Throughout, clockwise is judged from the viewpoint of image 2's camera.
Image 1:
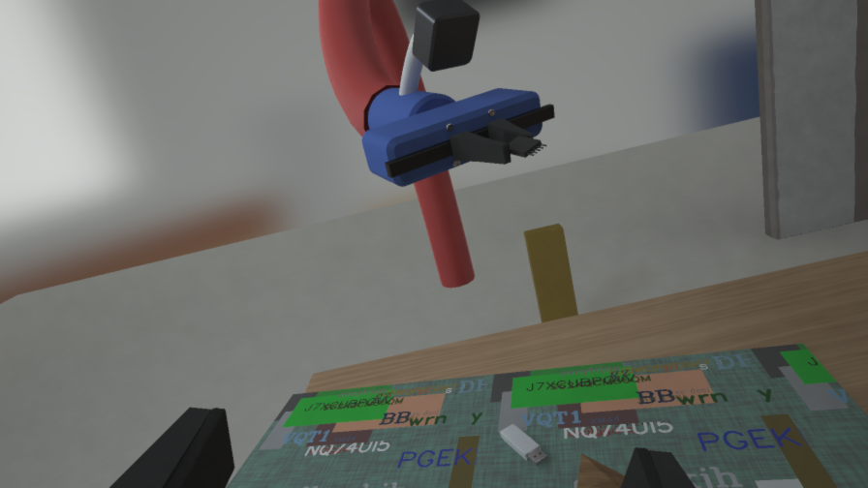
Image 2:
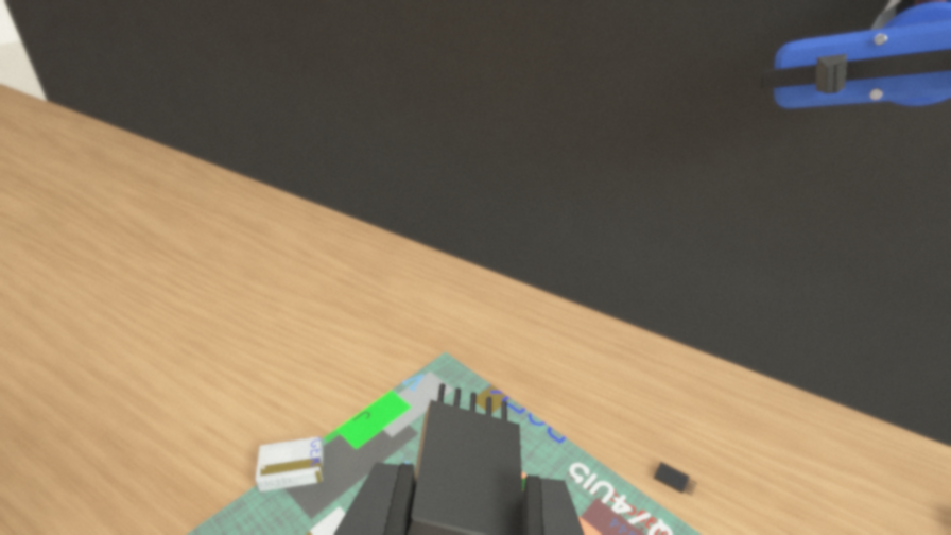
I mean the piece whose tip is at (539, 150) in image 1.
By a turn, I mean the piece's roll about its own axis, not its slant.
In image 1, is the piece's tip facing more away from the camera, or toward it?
toward
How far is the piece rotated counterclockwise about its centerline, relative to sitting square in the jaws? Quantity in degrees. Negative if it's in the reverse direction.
-14
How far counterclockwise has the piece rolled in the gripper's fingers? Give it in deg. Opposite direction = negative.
-14
